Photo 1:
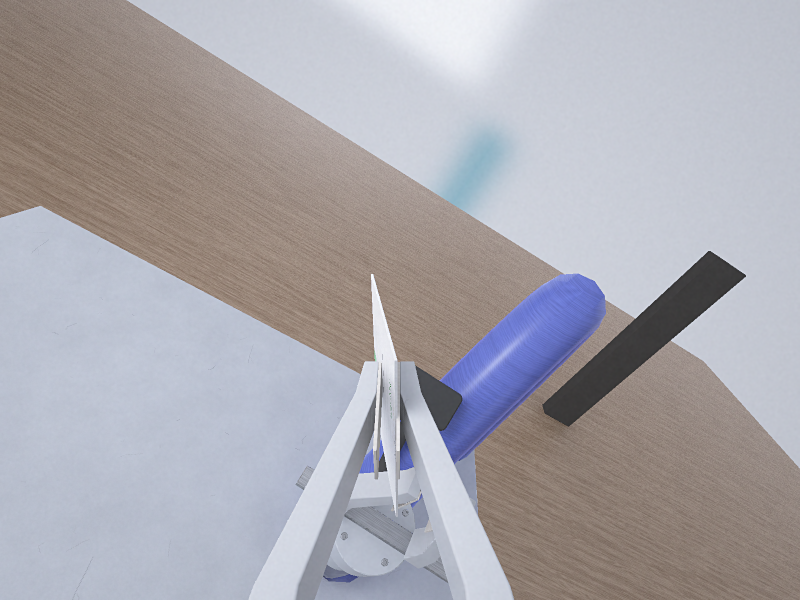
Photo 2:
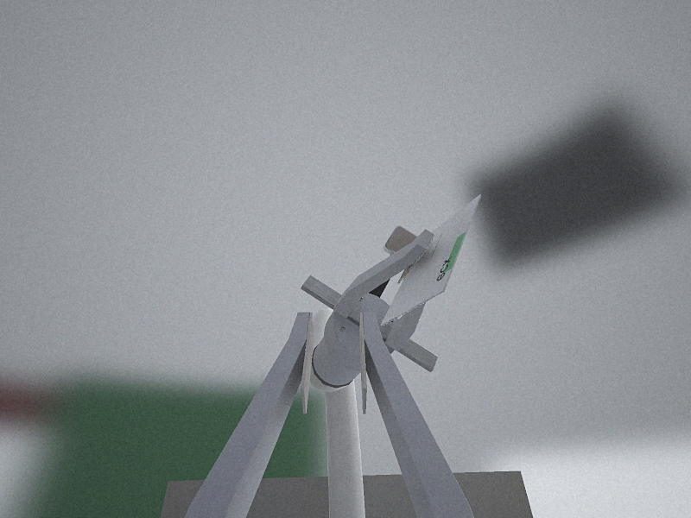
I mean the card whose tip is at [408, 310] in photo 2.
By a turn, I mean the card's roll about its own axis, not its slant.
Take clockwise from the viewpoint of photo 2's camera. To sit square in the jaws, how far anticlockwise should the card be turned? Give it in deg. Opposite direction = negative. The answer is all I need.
11
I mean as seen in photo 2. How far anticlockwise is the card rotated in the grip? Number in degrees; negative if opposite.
-11
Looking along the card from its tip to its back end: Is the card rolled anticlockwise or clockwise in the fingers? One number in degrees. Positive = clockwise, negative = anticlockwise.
11
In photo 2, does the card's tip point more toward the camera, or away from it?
toward
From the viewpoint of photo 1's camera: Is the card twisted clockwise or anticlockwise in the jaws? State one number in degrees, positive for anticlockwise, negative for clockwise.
11
